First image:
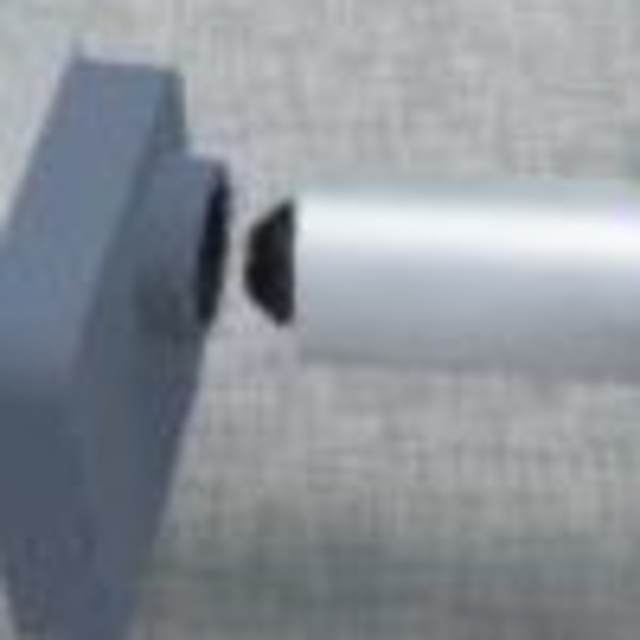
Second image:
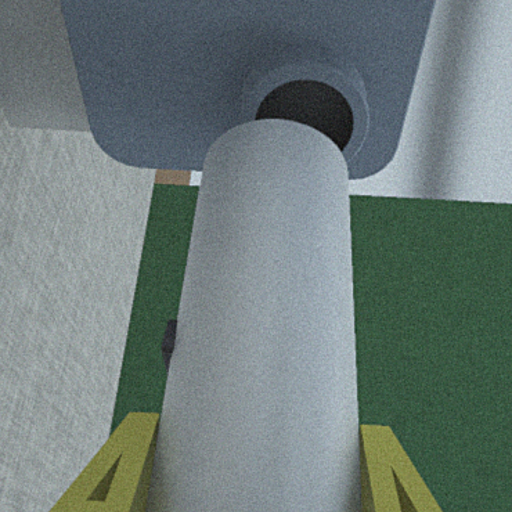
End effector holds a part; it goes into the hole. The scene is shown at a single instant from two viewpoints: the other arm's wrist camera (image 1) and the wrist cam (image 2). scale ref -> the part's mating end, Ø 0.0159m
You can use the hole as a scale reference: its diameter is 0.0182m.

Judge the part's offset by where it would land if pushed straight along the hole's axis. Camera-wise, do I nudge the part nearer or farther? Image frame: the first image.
nearer
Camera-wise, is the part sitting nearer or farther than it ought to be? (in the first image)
farther
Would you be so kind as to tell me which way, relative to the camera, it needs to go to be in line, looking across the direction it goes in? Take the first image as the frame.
Toward the camera
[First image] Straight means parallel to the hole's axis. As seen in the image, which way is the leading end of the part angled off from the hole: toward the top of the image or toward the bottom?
bottom
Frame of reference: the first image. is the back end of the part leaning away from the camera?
yes
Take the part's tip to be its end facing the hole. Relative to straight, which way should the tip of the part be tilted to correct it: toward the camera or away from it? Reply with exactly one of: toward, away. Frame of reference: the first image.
away
